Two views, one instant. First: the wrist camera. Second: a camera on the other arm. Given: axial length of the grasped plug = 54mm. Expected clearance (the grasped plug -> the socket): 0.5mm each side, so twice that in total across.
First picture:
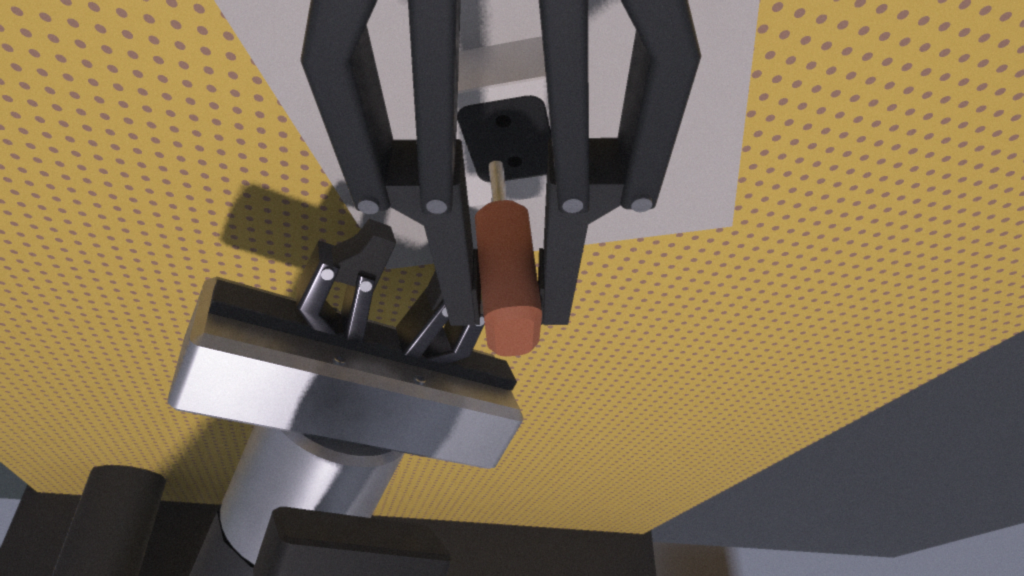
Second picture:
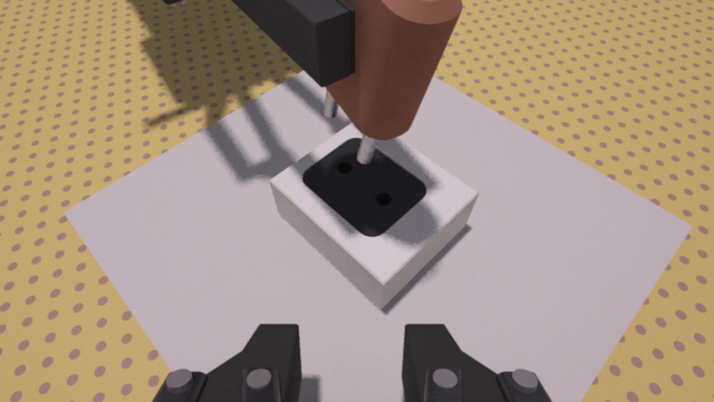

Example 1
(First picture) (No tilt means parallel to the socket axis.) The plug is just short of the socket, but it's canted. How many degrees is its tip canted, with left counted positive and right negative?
+6°
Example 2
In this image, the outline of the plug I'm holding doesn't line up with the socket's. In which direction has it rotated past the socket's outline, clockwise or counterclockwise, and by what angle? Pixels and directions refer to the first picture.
Clockwise, 11°.
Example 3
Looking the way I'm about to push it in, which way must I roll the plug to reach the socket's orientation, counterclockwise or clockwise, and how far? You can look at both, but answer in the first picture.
Counterclockwise, 11°.
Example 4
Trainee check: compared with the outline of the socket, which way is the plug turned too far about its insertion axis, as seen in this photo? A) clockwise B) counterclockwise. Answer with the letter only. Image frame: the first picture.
A
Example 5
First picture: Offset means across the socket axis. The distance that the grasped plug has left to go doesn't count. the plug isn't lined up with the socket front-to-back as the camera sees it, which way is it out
forward, toward the camera
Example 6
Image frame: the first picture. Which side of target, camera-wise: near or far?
Near.
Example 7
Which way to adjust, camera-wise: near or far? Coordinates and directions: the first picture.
Far.
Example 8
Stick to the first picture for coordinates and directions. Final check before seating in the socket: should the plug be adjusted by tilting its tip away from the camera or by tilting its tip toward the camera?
It should be adjusted by tilting its tip 9° away from the camera.
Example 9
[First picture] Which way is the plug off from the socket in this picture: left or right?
left
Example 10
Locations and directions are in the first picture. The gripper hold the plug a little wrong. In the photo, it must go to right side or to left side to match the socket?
Right side
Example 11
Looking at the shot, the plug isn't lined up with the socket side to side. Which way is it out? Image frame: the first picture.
Left
